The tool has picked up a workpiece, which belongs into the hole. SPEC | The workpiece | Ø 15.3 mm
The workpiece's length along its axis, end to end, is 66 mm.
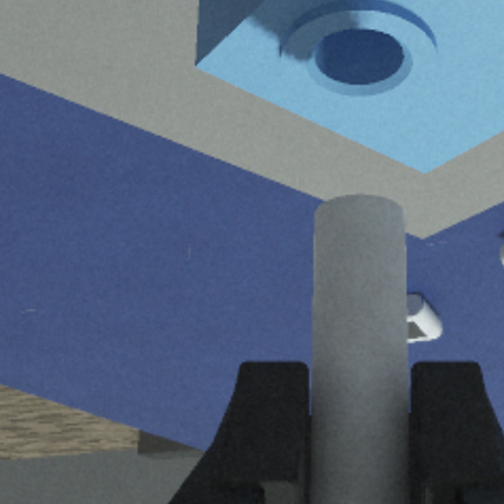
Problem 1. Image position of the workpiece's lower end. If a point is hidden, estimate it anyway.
[359, 216]

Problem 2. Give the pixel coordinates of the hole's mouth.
[359, 64]

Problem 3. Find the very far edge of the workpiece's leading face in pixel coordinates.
[360, 236]

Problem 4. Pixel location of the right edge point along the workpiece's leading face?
[405, 216]

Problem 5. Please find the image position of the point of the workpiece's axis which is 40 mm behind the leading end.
[359, 451]

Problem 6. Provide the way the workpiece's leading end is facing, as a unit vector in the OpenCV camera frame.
[0.00, -0.96, 0.28]

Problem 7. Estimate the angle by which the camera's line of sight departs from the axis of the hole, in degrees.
53.5°

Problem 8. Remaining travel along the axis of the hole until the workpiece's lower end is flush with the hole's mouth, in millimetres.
29.5 mm

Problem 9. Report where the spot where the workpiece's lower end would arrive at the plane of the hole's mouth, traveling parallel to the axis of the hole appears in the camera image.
[359, 65]

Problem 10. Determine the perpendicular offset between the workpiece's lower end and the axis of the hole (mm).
0.3 mm
